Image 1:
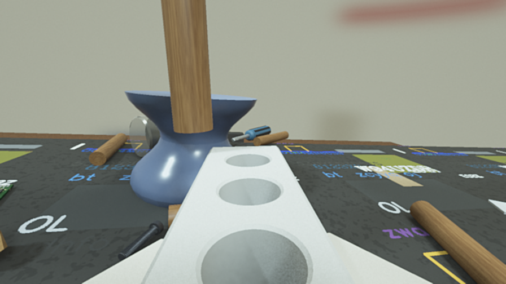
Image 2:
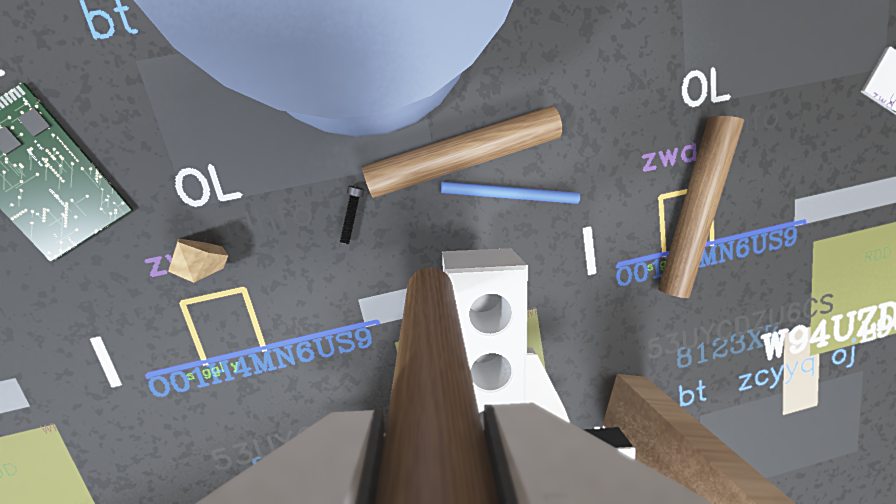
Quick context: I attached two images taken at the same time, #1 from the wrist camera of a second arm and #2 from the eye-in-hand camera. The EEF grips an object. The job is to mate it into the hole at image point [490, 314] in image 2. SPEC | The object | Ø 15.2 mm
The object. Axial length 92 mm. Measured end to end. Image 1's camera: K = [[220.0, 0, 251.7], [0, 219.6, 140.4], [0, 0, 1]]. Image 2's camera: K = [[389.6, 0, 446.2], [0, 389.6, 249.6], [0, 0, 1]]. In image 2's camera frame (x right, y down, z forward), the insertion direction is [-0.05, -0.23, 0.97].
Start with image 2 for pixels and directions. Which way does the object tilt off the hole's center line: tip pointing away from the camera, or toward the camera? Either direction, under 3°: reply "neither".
neither
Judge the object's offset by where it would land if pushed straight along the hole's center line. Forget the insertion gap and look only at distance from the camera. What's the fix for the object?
Move it away from the camera.
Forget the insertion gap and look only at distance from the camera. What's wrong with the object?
Too close to the camera.
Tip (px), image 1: (193, 129)
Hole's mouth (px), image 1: (248, 158)
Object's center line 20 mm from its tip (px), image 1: (189, 77)
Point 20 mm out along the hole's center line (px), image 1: (246, 101)
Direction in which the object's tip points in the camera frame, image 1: [0.01, 0.97, 0.24]
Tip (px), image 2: (430, 289)
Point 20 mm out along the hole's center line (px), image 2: (501, 339)
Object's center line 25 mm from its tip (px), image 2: (431, 320)
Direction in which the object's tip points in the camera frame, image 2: [-0.05, -0.23, 0.97]
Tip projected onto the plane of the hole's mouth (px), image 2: (429, 281)
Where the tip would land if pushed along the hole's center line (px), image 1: (195, 149)
